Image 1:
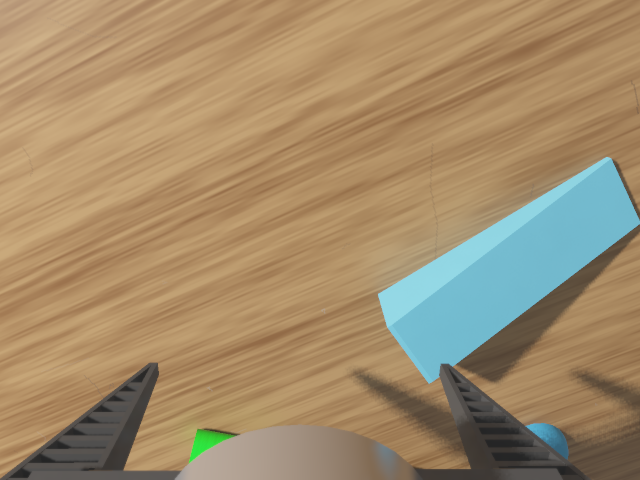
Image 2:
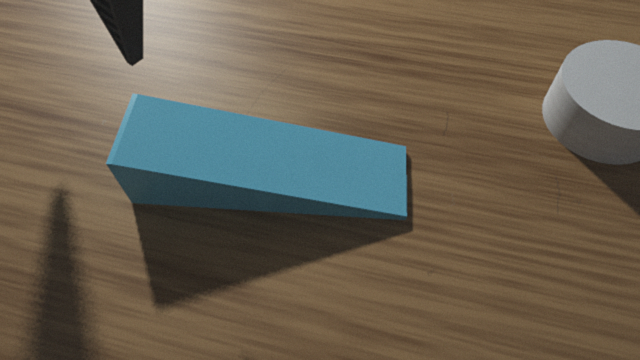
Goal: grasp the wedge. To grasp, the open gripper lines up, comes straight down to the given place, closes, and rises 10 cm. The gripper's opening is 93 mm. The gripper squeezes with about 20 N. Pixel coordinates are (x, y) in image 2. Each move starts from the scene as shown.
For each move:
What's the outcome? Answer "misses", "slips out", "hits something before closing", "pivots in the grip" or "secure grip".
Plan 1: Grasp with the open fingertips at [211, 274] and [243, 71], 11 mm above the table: secure grip
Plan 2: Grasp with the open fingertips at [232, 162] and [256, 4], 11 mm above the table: hits something before closing
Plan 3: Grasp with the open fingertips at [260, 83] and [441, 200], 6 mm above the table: slips out
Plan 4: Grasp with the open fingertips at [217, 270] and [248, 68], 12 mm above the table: secure grip
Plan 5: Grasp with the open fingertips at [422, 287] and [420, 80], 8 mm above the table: misses
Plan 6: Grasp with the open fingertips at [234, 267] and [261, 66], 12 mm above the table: secure grip
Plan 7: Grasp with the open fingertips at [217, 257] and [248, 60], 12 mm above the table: secure grip
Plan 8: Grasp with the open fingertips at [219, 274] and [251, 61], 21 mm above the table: misses
